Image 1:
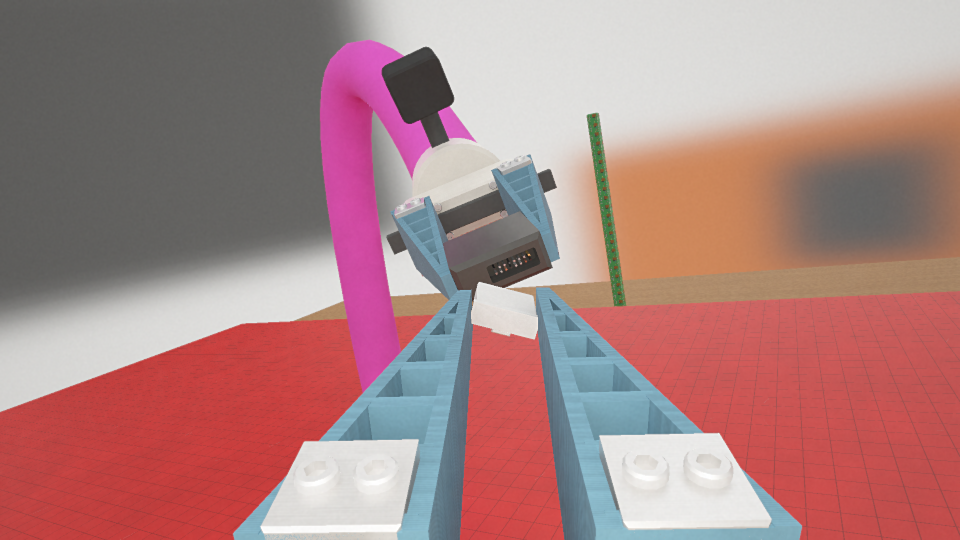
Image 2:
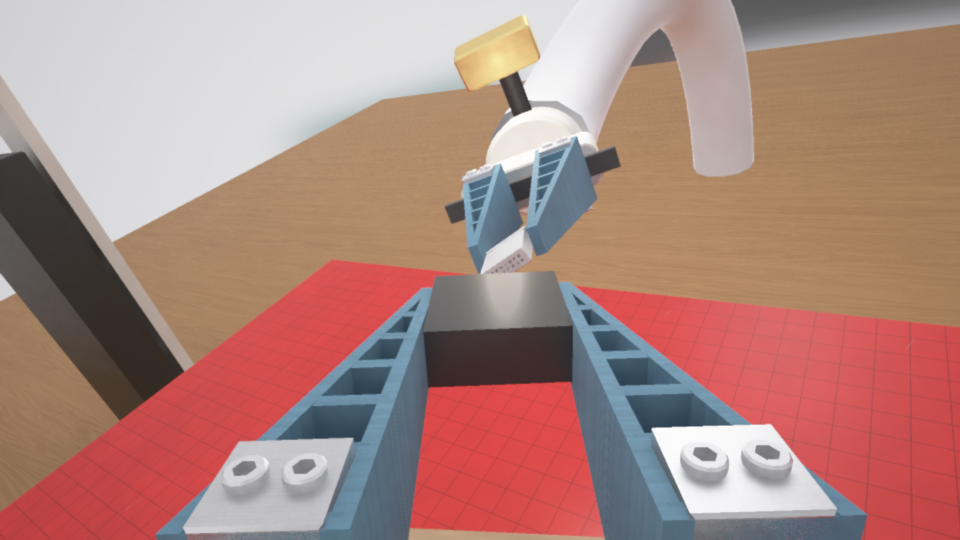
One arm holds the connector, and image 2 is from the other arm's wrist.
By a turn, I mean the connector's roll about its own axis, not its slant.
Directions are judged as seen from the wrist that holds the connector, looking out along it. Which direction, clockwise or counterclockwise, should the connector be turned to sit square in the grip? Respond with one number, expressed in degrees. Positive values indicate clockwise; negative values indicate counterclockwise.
-17
